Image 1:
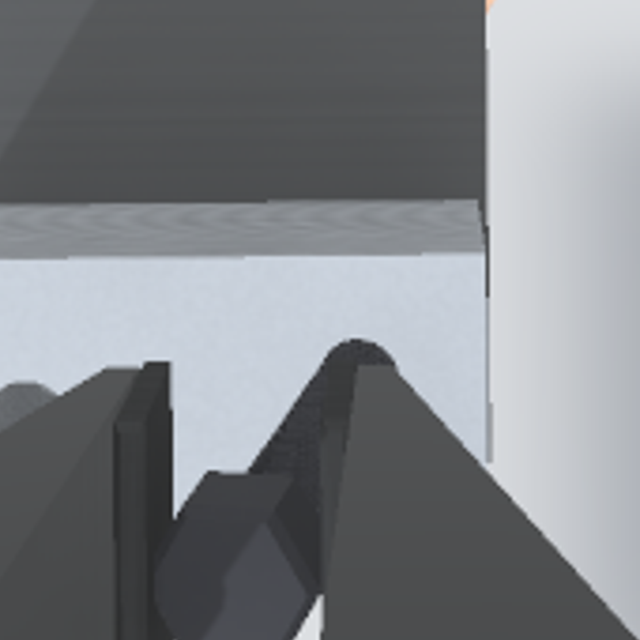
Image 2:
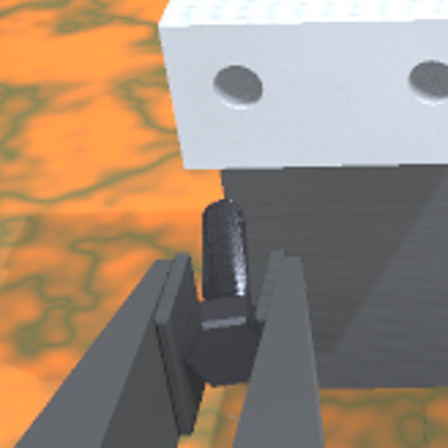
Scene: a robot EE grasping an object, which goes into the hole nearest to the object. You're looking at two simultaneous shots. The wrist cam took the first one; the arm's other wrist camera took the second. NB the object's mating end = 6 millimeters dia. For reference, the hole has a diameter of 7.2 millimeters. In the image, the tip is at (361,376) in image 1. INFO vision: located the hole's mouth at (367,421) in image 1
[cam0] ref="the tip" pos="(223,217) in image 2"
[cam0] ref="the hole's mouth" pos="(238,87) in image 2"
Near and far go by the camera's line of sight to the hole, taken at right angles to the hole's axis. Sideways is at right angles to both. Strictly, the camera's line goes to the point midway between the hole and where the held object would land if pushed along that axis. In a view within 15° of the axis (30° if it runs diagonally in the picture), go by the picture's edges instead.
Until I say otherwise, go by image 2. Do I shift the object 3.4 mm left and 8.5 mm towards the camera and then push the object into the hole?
No. Tilt the object's rear end 8.4° left and 8.6° away from the camera, pivoting on its tip. Then make that move, and push it straight in.
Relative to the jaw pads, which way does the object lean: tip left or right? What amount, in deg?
left, 11.0°
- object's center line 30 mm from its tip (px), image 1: (252,550)
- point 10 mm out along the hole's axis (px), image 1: (364,457)
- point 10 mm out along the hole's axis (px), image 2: (227,121)
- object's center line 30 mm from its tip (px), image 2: (228,331)
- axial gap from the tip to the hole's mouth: 20.6 mm
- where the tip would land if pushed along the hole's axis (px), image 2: (246,141)
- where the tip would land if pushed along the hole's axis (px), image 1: (367,310)
